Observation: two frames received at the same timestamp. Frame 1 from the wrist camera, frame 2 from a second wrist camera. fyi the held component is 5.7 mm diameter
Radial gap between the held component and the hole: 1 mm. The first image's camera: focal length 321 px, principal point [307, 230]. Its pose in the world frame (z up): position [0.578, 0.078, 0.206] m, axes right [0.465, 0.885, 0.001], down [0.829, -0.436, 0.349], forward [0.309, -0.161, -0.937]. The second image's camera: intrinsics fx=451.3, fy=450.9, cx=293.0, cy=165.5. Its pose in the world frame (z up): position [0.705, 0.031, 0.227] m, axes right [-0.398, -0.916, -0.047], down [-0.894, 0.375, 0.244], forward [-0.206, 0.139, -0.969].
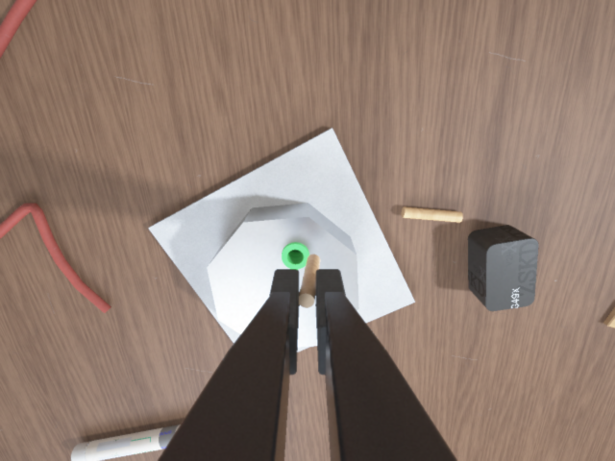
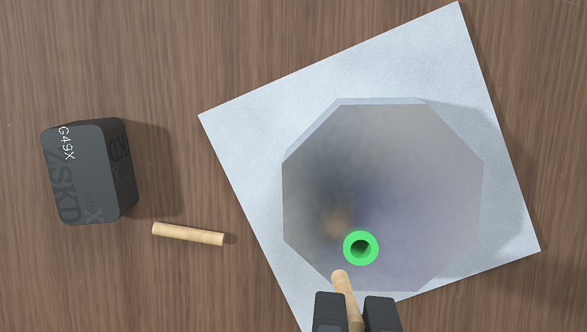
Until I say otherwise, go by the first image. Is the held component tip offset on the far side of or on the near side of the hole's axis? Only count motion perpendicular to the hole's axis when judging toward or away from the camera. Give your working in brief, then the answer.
The first image: tip at [313, 260], hole at [295, 257]
The second image: tip at [339, 276], hole at [360, 249]
Let g be the gap along the axis, d the offset away from the first image's camera, and s the offset to the right in the first image
s ≈ 8.2 mm
In the first image it looks 0.7 mm out along the axis: 0.43 g + 0.9 d - 0.06 s = 0.7
In the second image it looks 7.6 mm out along the axis: 0.43 g - 0.85 d - 0.3 s = 7.6
Solving: g = 13.4 mm, d = -5.1 mm
So: near side
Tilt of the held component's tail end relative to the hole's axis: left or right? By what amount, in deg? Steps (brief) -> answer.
Tip at [313, 260]
30 mm back along its center line: [306, 299]
If it were straight, that would be at [315, 298]
The difference has a component of 8.9 px left
At about 2.96 px/mm, that's 8.9 / 2.96 = 3.0 mm
Its tail end leans asin(3.0 / 30) = 6° that way, so its tip points right
So: left, 6 deg
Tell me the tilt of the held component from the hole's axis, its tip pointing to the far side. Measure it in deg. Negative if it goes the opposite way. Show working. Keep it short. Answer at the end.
If it were straight, the held component would be seen about 26° from end-on
It's seen about 26° from end-on
Its tail end leans 26 - 26 = 0°
So: 0
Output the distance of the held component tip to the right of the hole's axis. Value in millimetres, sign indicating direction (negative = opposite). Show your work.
Tip at [313, 260], hole at [295, 257]
Gap along the axis ≈ 13.5 mm
Pushed straight in, it lands at [313, 247]
Its miss has a component of 17.5 px right
Scale that way ≈ 2.14 px/mm
Offset = 17.5 / 2.14 = 8.2 mm
So: 8.2
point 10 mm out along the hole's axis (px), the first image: [294, 266]
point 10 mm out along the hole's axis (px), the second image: [363, 261]
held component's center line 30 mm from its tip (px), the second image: [355, 327]
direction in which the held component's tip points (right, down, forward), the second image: [-0.05, -0.25, 0.97]
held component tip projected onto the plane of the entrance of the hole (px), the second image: [337, 259]
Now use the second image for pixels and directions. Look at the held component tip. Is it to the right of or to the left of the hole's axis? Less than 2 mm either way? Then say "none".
left
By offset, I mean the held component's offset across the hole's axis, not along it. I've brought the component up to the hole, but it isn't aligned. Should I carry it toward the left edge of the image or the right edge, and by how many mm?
The right edge, 9.3 mm
